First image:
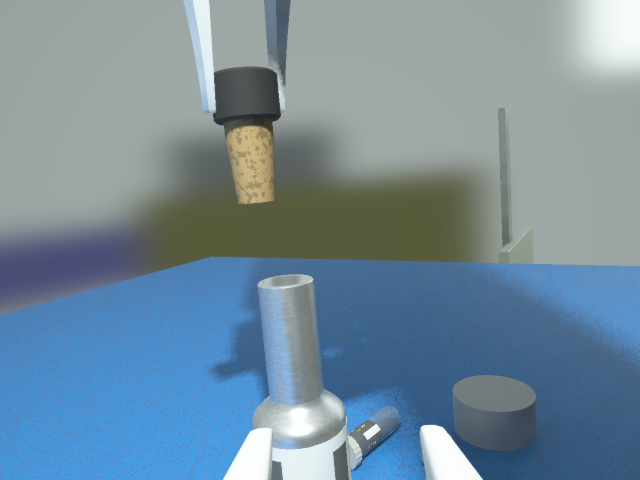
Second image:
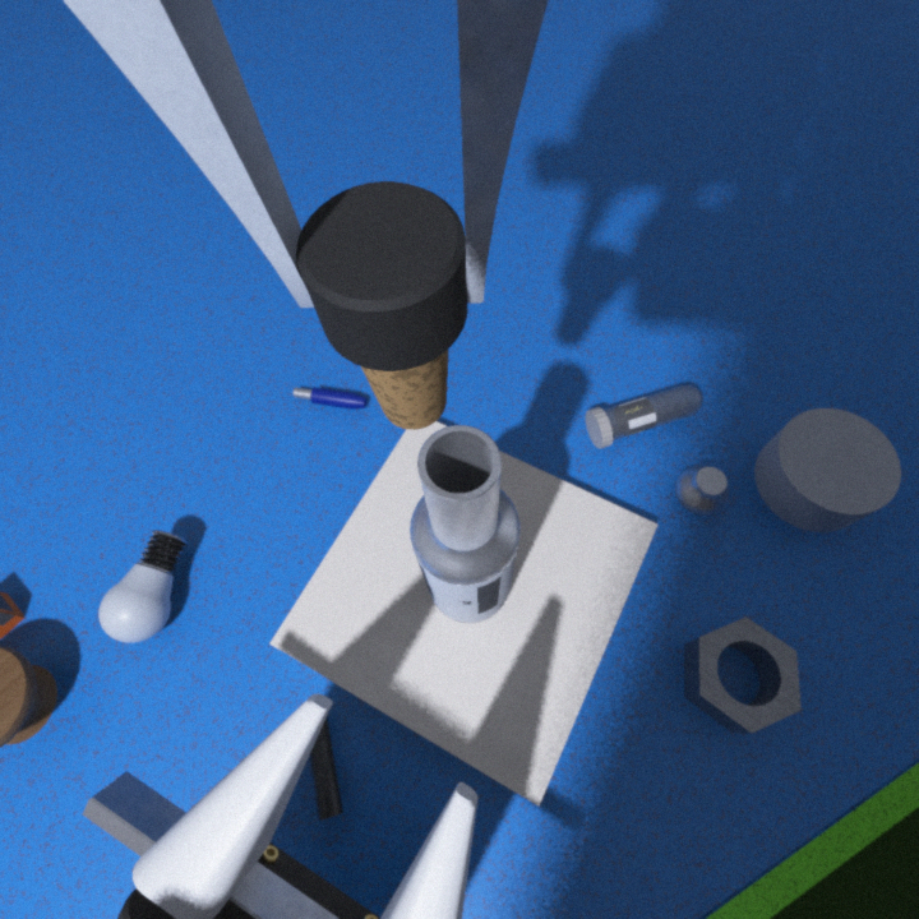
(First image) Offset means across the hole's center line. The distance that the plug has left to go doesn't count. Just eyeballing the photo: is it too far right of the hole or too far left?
It's too far left.

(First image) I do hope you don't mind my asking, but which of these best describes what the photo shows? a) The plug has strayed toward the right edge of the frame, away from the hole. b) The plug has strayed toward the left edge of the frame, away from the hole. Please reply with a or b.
b

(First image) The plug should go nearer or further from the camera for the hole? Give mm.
Further, 3 mm.

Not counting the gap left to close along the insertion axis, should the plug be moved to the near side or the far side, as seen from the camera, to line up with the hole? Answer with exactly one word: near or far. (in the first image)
far

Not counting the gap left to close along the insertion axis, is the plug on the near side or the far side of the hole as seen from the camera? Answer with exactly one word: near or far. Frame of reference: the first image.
near
